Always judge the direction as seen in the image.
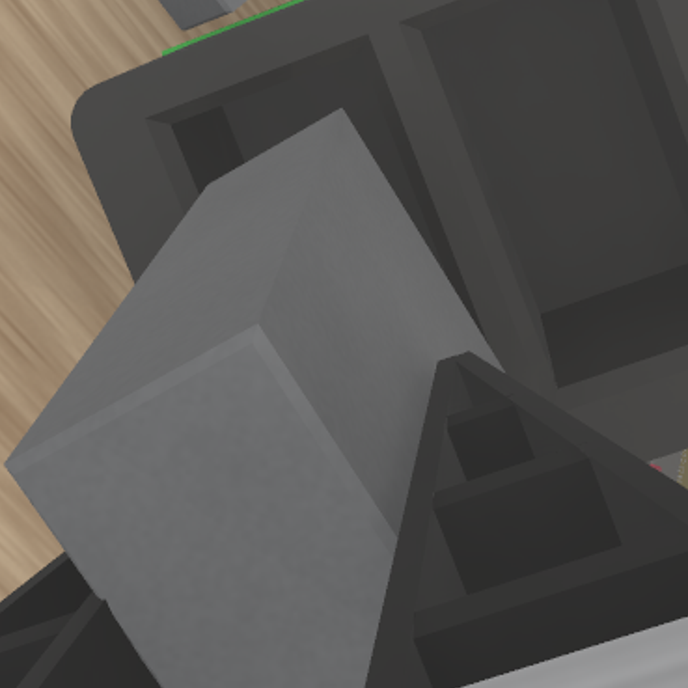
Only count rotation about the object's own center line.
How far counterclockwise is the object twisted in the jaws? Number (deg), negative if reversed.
10
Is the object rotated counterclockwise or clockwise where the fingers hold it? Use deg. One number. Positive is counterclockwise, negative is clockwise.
10
